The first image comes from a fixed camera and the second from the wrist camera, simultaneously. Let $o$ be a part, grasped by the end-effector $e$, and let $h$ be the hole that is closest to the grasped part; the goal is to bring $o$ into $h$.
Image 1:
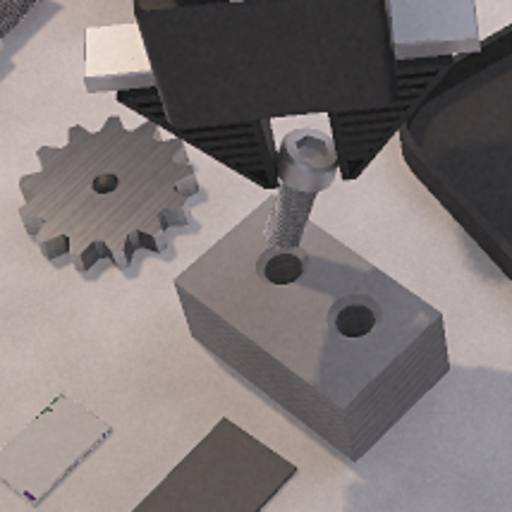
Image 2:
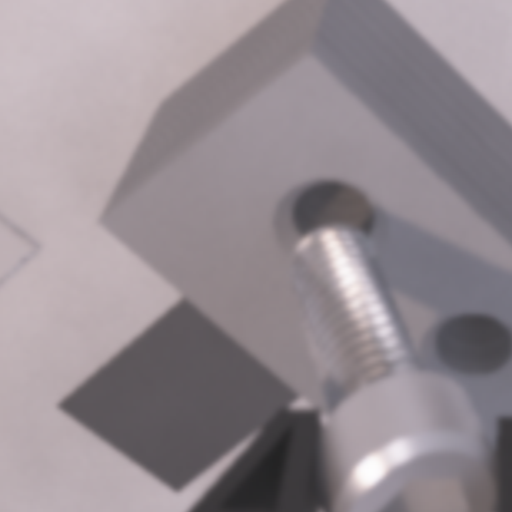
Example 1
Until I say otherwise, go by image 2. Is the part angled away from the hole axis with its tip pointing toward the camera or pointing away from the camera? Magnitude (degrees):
Away, 7°
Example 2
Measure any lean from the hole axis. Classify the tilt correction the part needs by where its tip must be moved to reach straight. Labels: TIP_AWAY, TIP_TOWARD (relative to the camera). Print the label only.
TIP_TOWARD
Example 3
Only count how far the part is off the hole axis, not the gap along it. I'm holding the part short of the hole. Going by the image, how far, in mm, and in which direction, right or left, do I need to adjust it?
0.8 mm, left
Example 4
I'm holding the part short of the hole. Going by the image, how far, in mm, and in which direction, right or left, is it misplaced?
0.8 mm, right
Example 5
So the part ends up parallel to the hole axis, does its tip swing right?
Yes
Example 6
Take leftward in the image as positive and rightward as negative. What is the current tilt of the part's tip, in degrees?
20°
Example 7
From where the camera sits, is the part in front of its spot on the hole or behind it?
in front
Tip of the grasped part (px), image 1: (282, 237)
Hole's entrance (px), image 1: (282, 264)
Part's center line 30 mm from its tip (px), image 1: (308, 160)
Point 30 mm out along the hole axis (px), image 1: (264, 194)
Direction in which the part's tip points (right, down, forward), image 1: [-0.29, 0.68, 0.68]
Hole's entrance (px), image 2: (331, 227)
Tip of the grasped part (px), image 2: (330, 260)
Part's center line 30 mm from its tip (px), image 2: (405, 472)
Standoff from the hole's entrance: 8.5 mm
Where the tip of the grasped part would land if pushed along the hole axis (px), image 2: (340, 211)
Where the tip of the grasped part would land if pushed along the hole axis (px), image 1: (286, 256)
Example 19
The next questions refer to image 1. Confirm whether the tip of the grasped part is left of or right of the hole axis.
Right
